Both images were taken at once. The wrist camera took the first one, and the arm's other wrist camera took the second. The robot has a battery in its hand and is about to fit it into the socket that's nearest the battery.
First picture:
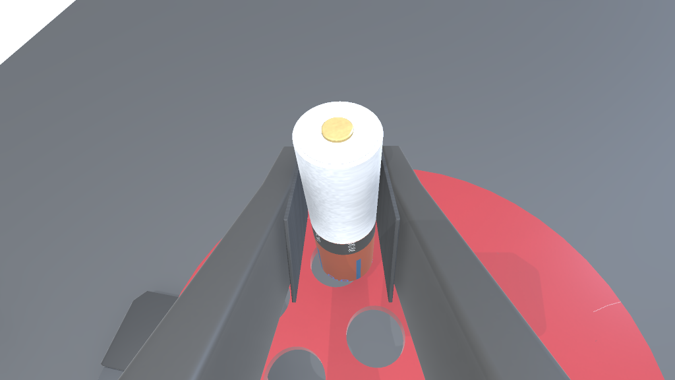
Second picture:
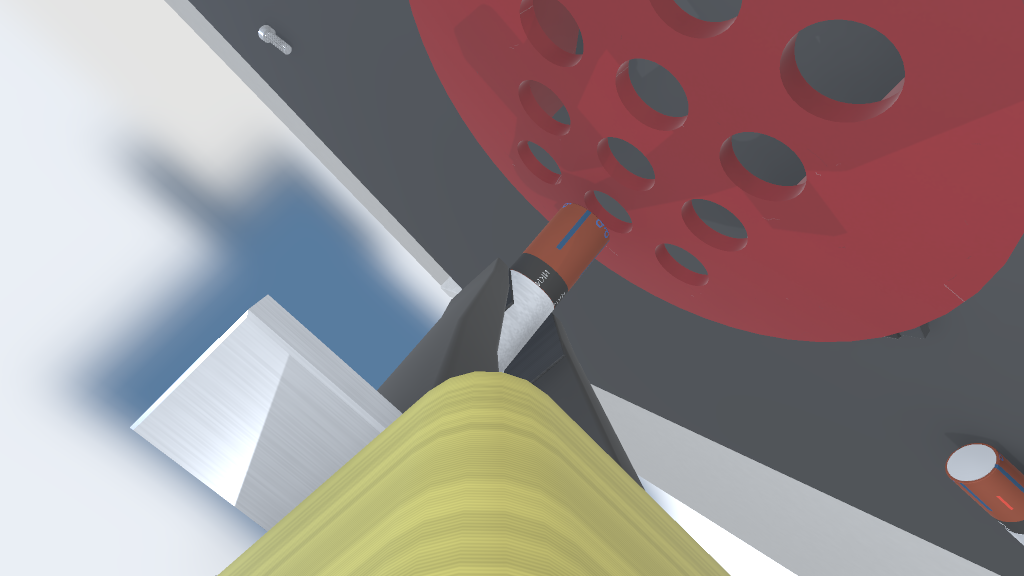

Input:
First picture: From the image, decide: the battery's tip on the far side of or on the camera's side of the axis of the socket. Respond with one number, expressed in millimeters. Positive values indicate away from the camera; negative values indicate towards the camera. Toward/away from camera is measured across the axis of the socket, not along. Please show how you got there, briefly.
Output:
The first picture: tip at (345, 256), socket at (336, 261)
The second picture: tip at (586, 223), socket at (607, 212)
Let g be the gap along the axis, d the offset away from the first picture's camera, and s the offset to the right in the first picture
s ≈ 4.0 mm
In the first picture it looks 1.9 mm out along the axis: 0.39 g + 0.92 d - 0.03 s = 1.9
In the second picture it looks 7.9 mm out along the axis: 0.89 g + 0.44 d - 0.11 s = 7.9
Solving: g = 10.5 mm, d = -2.2 mm
So: -2.2
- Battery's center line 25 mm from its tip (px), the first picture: (343, 225)
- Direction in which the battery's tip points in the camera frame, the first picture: [0.05, 0.56, 0.83]
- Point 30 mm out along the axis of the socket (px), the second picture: (557, 270)
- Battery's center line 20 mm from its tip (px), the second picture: (552, 263)
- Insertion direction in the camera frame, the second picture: [0.64, -0.73, 0.25]
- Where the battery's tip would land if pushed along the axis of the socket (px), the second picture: (603, 203)
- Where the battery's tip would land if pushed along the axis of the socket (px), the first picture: (346, 266)
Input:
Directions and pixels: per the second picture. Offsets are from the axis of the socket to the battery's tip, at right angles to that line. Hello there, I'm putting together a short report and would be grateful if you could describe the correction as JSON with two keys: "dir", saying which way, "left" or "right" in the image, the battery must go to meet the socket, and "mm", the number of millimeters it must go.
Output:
{"dir": "right", "mm": 3.3}
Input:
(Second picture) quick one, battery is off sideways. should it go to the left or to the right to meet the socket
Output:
to the right
